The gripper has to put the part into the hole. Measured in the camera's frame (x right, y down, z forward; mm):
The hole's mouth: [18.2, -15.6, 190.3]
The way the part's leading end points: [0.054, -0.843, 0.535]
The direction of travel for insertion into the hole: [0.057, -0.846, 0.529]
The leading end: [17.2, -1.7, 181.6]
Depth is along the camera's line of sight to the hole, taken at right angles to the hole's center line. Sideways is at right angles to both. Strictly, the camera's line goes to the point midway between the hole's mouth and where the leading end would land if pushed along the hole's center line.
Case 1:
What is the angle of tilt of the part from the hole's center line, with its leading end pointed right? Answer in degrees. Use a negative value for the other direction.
0

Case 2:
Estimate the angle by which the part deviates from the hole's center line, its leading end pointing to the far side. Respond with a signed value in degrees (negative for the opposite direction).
0

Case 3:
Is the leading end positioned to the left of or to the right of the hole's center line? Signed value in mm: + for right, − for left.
0
